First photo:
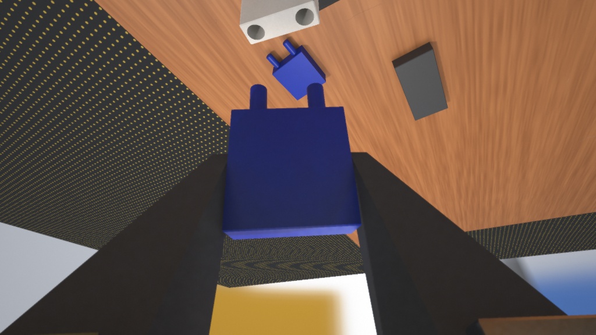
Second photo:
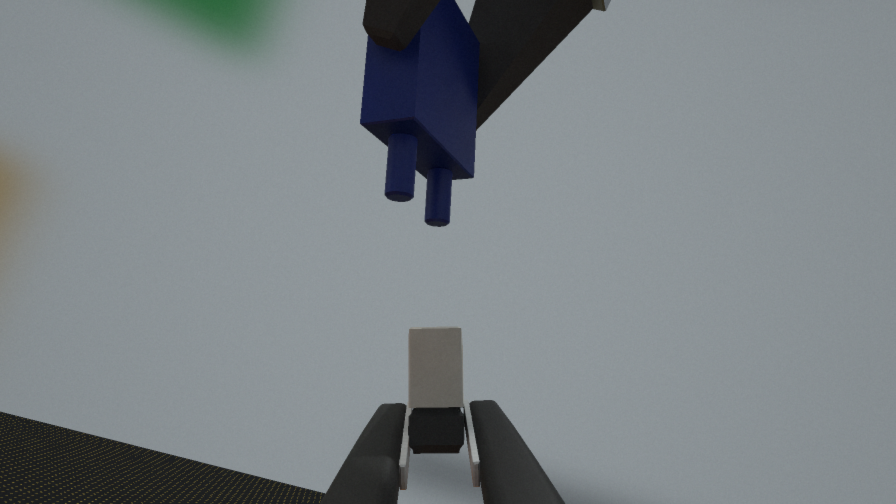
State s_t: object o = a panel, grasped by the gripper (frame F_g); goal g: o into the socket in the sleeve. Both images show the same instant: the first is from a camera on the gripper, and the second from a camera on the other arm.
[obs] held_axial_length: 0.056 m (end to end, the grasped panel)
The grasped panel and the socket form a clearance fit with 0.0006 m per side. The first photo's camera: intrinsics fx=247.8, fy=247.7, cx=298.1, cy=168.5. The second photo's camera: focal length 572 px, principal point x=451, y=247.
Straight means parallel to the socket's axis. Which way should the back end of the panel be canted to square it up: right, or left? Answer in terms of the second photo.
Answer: It should be canted left.

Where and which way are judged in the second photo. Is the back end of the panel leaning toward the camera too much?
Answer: Yes

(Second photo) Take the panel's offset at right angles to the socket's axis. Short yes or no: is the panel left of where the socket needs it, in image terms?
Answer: Yes

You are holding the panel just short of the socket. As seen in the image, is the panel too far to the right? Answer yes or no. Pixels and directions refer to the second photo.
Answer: No

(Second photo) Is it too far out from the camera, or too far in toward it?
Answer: Too far in toward the camera, 1 mm.
